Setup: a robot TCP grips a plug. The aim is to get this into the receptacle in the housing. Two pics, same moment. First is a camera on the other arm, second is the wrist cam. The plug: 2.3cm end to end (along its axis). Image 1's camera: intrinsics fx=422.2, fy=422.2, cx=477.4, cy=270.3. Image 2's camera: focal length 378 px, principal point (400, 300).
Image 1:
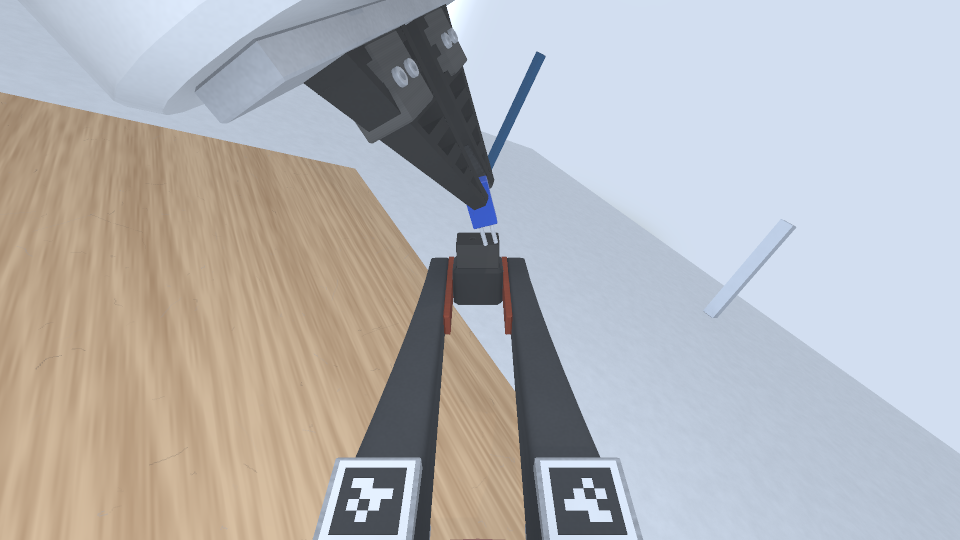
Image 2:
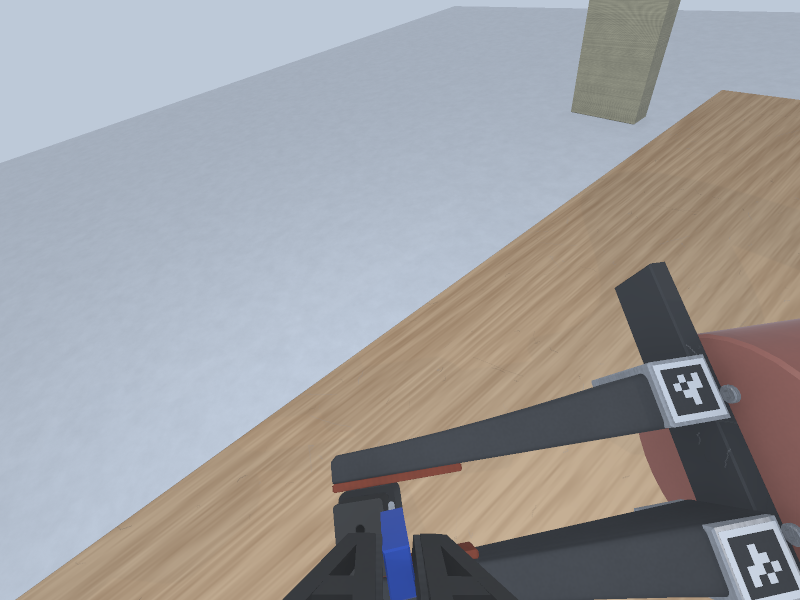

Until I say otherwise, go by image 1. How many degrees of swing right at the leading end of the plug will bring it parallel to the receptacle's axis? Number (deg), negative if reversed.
-14
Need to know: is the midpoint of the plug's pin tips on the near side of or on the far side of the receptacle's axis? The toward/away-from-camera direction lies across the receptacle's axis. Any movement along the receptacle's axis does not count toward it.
Near side
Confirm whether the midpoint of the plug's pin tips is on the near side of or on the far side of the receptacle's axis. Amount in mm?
8.0 mm to the near side
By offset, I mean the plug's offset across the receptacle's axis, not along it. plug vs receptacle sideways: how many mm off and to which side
4.5 mm, right
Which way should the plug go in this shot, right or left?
It should go left.
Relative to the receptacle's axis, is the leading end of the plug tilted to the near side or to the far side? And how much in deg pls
9° to the far side
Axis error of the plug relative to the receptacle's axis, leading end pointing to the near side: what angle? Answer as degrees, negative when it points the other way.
-9
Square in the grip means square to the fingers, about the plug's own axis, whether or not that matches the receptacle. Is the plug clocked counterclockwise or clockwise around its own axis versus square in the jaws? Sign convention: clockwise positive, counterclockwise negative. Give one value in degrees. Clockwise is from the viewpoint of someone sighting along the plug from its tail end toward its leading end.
-13
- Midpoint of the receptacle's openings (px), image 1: (477, 238)
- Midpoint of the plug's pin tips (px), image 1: (490, 243)
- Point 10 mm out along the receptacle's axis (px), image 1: (477, 211)
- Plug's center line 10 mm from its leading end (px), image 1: (483, 218)
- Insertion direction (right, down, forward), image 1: [0.00, 0.89, 0.45]
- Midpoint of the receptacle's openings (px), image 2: (360, 539)
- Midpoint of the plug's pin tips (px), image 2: (392, 512)
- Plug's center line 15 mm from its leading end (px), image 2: (397, 548)
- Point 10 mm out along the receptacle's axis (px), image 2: (350, 552)
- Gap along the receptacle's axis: 1.5 mm
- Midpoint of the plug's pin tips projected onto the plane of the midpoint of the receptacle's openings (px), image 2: (393, 511)
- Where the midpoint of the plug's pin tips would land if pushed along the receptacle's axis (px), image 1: (490, 247)
